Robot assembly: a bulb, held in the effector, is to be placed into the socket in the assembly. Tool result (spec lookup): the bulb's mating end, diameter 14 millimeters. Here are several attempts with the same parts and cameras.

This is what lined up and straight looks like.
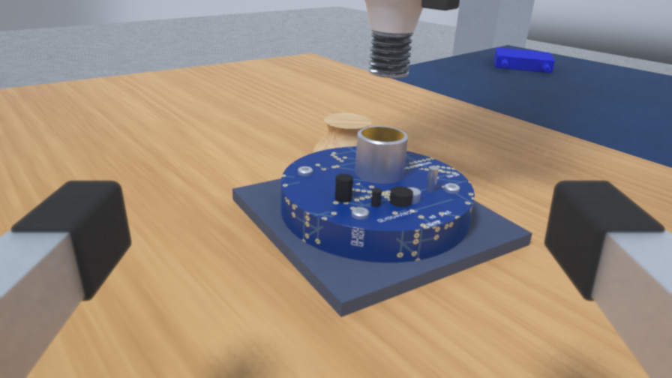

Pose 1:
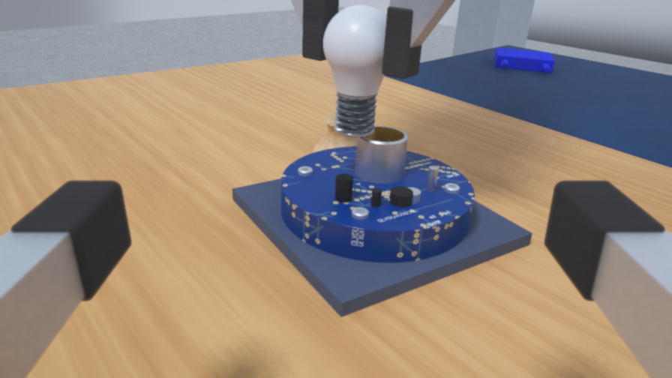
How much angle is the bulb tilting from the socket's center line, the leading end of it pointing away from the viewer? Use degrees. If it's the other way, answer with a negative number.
0.0
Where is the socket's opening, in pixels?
(382, 134)
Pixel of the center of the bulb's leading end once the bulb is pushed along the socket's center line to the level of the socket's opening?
(353, 136)
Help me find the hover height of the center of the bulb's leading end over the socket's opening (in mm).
2.0 mm

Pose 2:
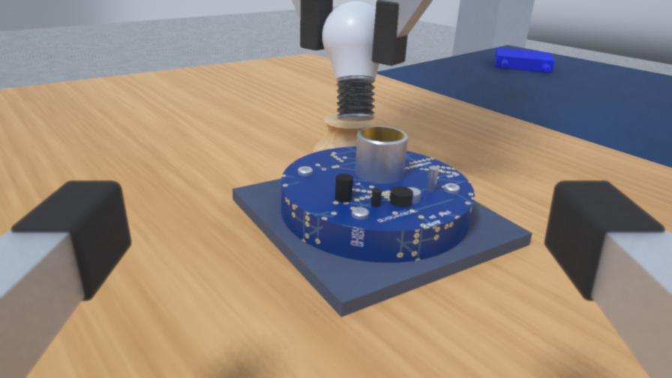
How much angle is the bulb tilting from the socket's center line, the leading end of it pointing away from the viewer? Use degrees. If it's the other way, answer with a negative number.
-25.0
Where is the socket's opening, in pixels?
(382, 134)
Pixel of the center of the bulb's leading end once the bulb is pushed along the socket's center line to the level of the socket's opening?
(355, 128)
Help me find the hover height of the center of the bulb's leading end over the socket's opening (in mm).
3.7 mm

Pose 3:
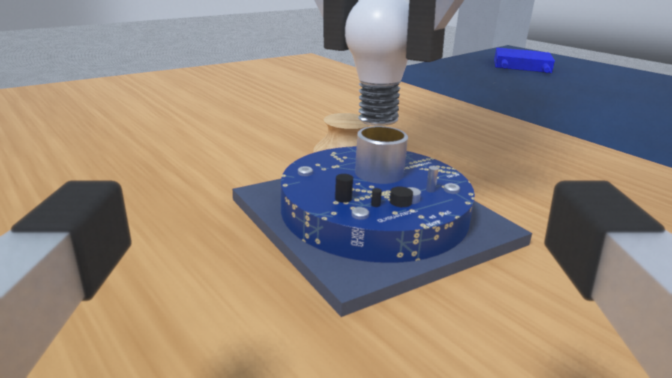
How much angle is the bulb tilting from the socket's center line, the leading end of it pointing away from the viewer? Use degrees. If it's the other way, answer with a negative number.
-1.6
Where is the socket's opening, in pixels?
(382, 134)
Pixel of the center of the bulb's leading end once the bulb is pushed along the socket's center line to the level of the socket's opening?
(376, 136)
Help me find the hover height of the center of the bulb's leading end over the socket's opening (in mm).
5.9 mm

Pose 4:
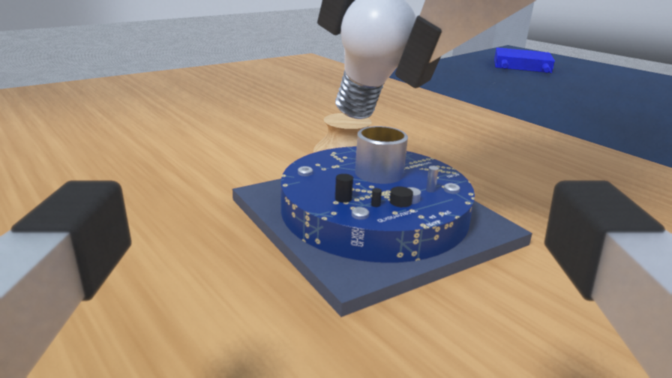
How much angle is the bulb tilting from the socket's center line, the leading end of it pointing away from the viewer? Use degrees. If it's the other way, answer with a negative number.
+18.6
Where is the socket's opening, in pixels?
(382, 134)
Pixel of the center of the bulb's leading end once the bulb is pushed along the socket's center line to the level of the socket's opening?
(352, 132)
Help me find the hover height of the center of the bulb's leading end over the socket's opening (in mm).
9.1 mm

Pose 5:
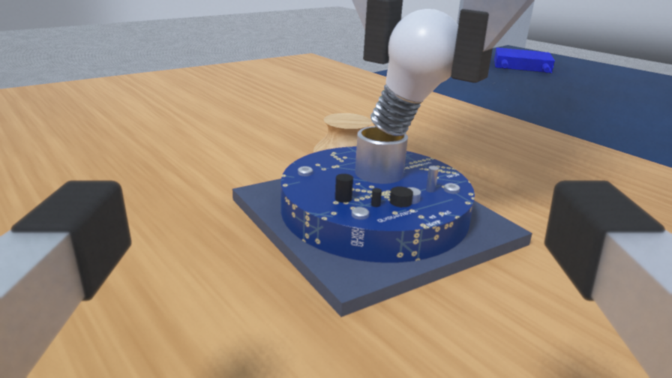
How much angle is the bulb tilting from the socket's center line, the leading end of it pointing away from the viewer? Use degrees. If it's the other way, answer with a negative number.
+8.0
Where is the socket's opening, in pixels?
(382, 134)
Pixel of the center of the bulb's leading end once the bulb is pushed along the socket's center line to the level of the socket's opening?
(386, 136)
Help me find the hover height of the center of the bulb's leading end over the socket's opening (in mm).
4.1 mm

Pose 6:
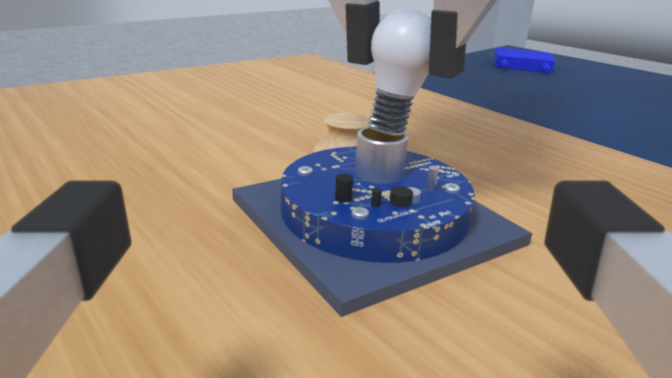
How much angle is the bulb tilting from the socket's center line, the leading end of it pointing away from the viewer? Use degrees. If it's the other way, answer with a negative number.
-5.7
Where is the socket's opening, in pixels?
(382, 134)
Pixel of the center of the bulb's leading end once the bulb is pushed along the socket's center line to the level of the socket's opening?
(385, 133)
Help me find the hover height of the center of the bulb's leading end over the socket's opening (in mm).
1.3 mm
